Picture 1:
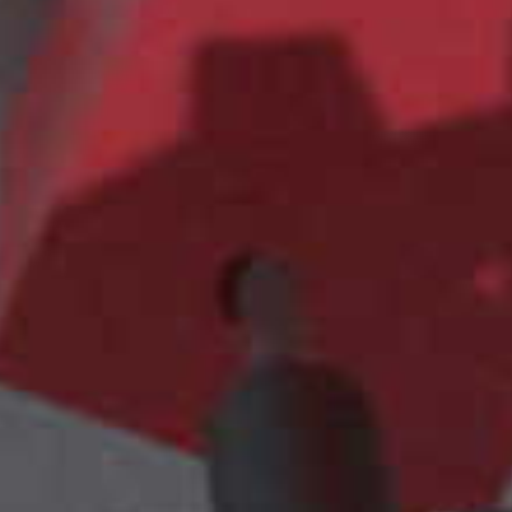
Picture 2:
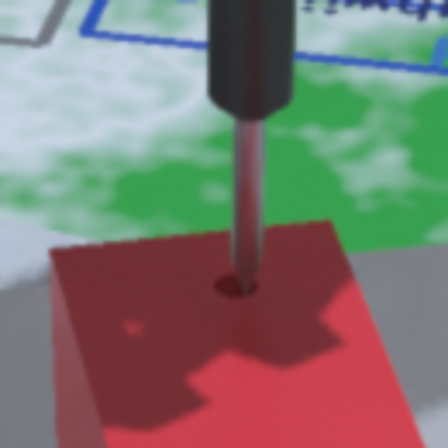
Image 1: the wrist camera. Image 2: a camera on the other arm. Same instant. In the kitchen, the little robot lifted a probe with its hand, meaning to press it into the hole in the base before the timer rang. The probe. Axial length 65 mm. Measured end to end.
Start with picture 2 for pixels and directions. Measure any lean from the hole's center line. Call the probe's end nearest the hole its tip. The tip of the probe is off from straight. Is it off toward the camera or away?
away
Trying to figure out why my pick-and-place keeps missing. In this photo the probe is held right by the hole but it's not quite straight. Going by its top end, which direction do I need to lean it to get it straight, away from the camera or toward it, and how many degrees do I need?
Away from the camera, 4°
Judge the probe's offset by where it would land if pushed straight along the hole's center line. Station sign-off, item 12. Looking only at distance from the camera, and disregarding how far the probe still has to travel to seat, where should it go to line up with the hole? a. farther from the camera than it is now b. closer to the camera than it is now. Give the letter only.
a
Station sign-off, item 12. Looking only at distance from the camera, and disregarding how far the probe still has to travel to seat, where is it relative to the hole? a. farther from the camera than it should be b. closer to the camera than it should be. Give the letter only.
b
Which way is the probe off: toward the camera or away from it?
Toward the camera, 1.9 mm.
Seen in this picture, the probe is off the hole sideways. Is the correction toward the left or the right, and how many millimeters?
Toward the left, 0.9 mm
